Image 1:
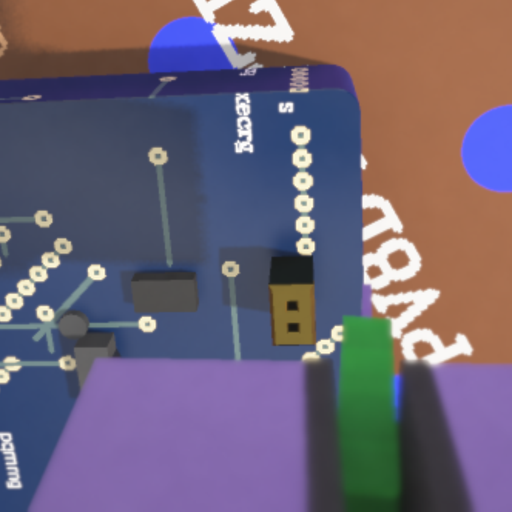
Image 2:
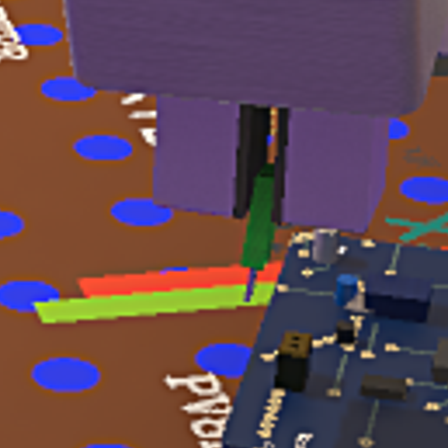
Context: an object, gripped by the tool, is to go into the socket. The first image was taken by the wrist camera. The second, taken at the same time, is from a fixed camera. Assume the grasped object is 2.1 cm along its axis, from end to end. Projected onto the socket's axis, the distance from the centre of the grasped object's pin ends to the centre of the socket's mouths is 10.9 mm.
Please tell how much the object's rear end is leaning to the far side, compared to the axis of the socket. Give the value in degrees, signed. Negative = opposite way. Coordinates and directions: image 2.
5.7
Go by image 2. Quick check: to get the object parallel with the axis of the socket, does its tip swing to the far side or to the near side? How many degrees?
Far side, 5.7 degrees
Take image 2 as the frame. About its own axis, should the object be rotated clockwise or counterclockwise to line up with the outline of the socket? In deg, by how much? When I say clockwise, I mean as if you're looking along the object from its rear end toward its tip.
Counterclockwise, 2.6 degrees
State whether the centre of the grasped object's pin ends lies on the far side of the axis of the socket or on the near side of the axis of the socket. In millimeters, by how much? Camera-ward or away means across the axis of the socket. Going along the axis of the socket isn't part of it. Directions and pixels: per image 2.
Near side, 7.3 mm
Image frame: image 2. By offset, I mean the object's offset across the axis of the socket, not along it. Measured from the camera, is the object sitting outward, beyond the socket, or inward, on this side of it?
Inward
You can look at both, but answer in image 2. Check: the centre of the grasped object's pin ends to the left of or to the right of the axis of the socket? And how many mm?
Left, 7.7 mm
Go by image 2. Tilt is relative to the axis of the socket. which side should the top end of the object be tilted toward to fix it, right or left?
left
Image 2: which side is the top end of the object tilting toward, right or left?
right
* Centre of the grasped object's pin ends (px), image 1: (366, 300)
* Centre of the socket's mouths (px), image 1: (292, 317)
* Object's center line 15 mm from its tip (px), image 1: (365, 443)
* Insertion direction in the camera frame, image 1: [0.06, -0.30, 0.95]
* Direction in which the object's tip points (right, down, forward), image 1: [0.14, -0.40, 0.90]
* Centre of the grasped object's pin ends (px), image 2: (248, 298)
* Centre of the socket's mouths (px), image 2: (295, 342)
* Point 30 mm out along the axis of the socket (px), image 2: (309, 168)
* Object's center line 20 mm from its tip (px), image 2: (271, 176)
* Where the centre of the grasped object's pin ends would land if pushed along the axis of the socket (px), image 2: (243, 360)
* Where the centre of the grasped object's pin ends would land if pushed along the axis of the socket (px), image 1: (357, 243)
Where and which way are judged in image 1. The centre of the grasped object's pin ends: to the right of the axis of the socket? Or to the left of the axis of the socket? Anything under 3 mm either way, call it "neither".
Right
